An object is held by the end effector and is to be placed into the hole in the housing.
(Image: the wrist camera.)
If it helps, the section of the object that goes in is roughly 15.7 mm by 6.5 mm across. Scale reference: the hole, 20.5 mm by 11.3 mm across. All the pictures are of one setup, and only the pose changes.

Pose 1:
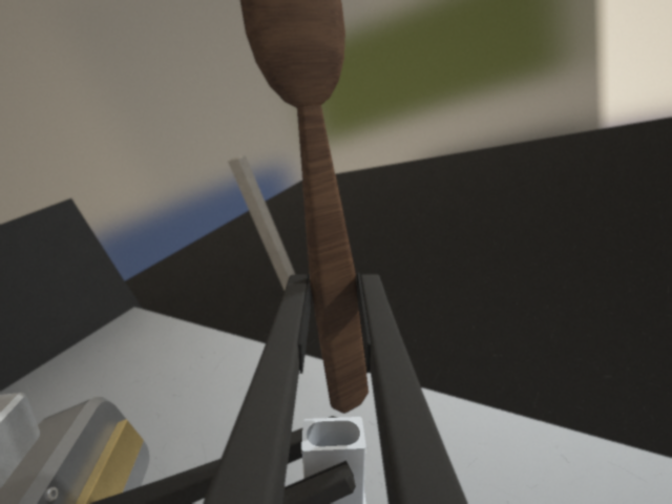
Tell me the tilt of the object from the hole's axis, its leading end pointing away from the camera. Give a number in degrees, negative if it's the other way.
-1

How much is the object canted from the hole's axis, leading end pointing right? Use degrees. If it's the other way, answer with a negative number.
7

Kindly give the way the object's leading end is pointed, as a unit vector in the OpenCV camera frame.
[0.12, 0.93, 0.35]

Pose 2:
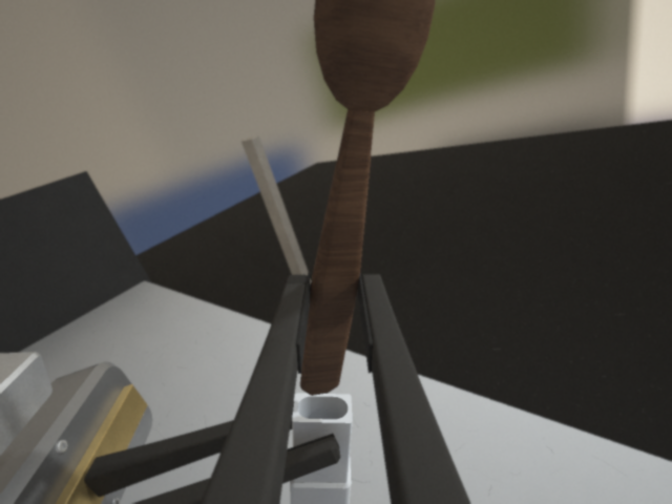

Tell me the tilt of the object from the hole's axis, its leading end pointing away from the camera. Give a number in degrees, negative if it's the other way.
5

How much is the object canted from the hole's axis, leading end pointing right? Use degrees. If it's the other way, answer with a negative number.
-5

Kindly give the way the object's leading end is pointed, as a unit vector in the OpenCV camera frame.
[-0.13, 0.86, 0.49]

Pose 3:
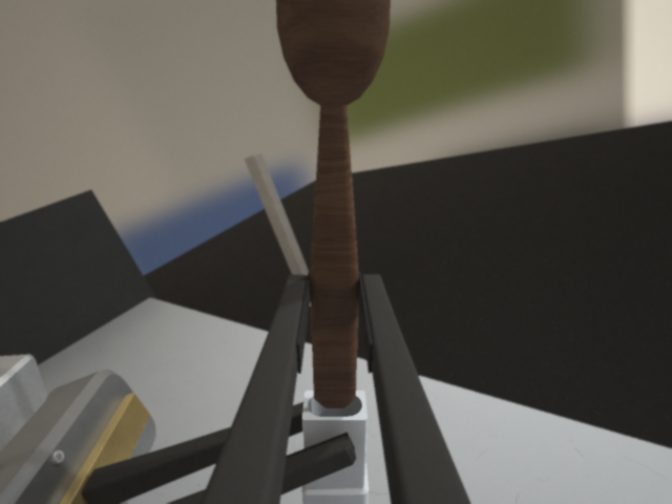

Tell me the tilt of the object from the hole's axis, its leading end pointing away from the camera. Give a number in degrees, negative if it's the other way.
0

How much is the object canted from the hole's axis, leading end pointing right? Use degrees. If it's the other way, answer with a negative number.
0

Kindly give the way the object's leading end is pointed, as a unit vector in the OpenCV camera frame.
[0.00, 0.93, 0.37]

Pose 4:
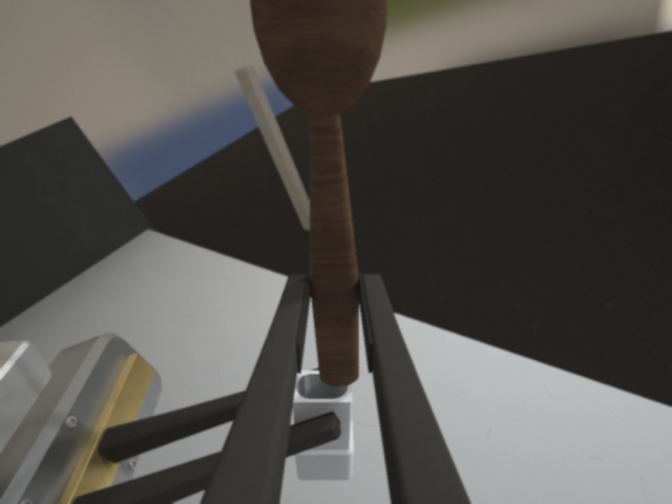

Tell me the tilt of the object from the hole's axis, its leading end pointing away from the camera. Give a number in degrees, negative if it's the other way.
0

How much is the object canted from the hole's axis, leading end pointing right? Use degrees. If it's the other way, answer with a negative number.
2

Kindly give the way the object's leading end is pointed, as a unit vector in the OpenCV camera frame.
[0.04, 0.82, 0.57]
